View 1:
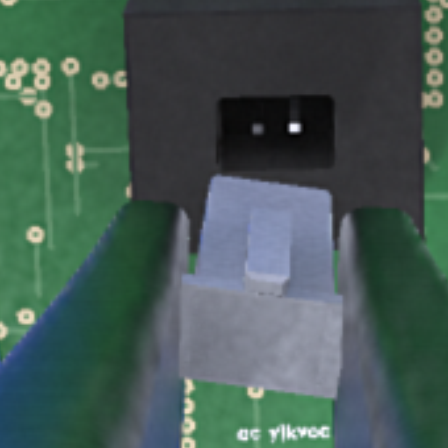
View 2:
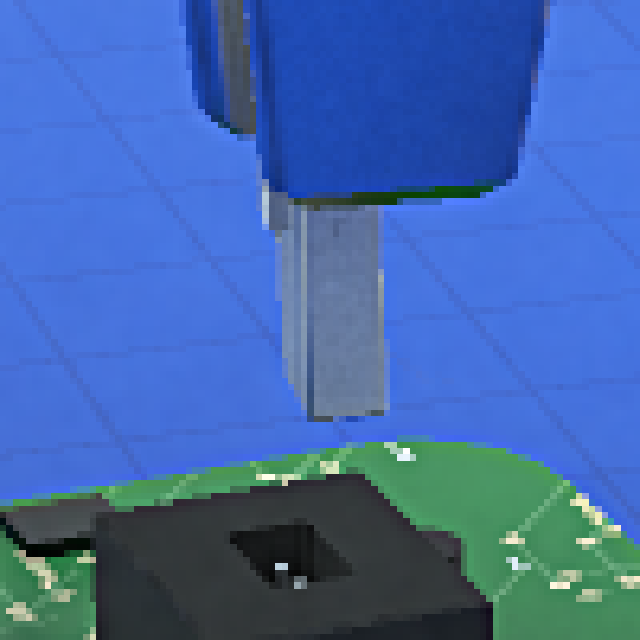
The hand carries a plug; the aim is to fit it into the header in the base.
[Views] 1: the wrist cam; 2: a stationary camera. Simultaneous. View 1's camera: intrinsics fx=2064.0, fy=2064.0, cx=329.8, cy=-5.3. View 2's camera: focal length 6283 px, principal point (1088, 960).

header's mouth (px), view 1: (275, 133)
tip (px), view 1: (266, 217)
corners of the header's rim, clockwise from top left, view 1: (214, 97), (335, 94), (337, 168), (216, 171)
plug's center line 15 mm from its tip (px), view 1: (262, 277)
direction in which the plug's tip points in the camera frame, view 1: [-0.01, -0.16, 0.99]
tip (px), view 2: (336, 394)
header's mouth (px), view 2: (290, 554)
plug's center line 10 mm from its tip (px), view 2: (329, 257)
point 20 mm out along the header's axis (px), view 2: (285, 283)
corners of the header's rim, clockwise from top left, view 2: (222, 534), (306, 520), (358, 574), (274, 589)
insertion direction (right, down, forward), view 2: [-0.04, 0.88, 0.47]
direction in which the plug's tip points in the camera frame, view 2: [-0.01, 0.87, 0.49]
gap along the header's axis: 0.012 m
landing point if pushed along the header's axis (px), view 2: (338, 550)
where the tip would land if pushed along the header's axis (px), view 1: (268, 172)

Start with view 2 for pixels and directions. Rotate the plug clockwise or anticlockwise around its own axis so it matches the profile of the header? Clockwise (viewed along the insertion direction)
anticlockwise

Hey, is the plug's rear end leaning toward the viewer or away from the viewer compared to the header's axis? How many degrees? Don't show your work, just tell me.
1.1° toward

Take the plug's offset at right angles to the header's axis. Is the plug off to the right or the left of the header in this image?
The right

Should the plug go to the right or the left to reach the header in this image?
The left

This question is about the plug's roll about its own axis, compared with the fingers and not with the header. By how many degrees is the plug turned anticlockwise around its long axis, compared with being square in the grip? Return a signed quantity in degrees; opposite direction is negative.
-6.2

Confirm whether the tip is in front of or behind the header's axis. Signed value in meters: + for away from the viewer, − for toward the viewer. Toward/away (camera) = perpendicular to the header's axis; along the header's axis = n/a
0.001

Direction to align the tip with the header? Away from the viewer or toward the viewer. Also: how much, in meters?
0.001 m toward

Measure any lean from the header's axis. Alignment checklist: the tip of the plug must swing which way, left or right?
left

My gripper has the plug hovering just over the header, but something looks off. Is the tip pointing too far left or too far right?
Too far right.
